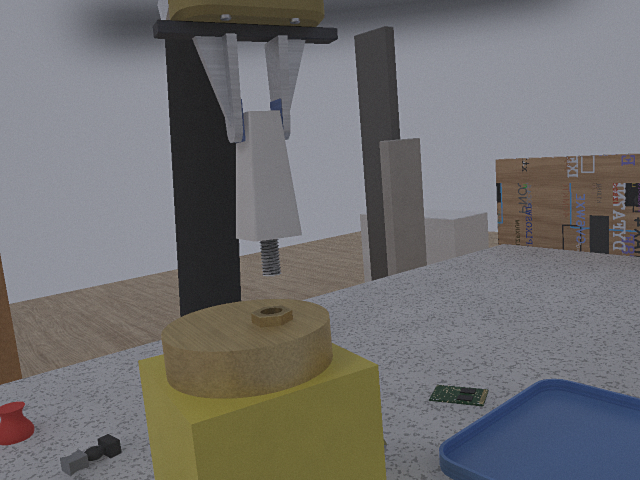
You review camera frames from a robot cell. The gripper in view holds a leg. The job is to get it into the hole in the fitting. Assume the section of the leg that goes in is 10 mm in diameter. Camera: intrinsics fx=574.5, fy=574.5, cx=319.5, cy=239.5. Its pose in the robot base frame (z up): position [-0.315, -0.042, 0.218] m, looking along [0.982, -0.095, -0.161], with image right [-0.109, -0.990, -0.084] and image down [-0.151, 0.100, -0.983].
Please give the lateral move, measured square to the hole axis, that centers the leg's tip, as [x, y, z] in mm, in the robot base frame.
[0.7, 2.0, 0.0]
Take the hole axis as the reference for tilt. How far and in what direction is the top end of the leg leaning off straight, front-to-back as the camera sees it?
2° away from the camera
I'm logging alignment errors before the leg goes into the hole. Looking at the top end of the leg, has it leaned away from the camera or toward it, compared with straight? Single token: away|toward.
away
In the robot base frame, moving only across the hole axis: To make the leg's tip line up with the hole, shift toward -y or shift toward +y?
+y
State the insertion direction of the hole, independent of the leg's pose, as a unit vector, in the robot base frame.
[0.00, 0.00, -1.00]
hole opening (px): (271, 310)
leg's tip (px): (271, 274)
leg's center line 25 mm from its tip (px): (267, 226)
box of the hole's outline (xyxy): [260, 307, 282, 314]
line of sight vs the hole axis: 74°
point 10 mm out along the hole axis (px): (269, 292)
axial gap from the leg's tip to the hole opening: 19 mm
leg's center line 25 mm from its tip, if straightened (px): (267, 226)
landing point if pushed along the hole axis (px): (275, 310)
